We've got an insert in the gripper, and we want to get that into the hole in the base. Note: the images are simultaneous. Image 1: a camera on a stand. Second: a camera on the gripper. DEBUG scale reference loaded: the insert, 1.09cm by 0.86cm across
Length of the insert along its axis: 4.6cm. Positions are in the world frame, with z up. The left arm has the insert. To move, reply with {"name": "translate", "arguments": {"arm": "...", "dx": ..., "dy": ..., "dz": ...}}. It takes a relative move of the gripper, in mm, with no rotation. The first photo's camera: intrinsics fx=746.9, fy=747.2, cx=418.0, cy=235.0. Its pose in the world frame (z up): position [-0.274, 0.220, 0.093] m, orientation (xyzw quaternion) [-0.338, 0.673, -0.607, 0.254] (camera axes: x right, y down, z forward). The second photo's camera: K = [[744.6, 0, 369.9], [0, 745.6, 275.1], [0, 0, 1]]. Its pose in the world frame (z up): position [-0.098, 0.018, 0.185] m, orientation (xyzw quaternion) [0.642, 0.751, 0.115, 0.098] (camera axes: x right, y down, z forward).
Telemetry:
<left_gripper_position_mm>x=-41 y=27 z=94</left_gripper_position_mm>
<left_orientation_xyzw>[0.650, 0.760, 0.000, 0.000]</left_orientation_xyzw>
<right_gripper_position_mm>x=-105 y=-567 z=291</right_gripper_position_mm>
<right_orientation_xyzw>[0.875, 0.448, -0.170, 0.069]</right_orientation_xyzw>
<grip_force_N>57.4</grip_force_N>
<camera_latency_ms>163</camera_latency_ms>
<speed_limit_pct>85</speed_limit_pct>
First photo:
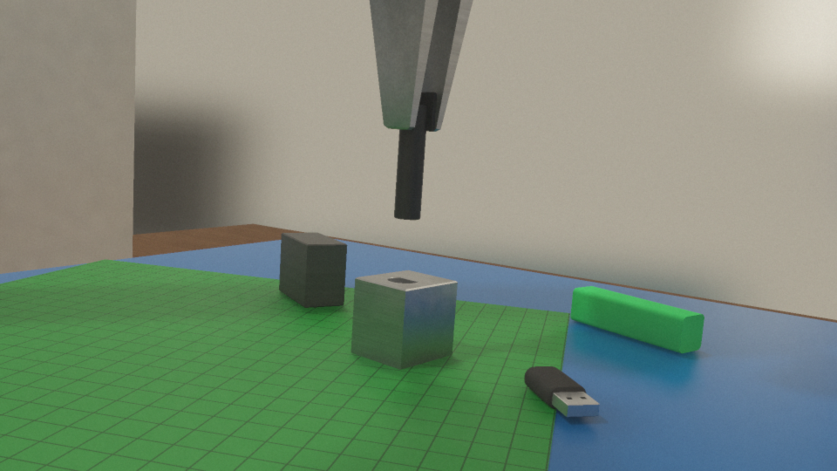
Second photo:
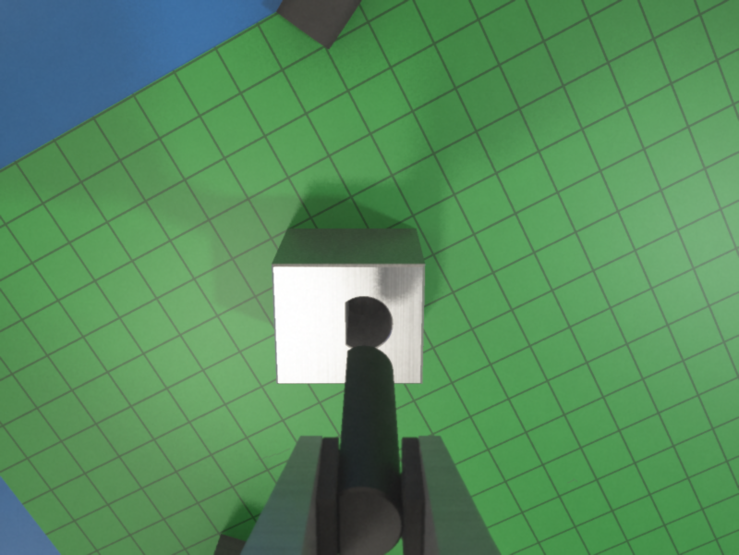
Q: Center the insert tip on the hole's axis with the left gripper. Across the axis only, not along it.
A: {"name": "translate", "arguments": {"arm": "left", "dx": 0, "dy": 0, "dz": 0}}
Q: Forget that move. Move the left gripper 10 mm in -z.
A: {"name": "translate", "arguments": {"arm": "left", "dx": 0, "dy": 0, "dz": -10}}
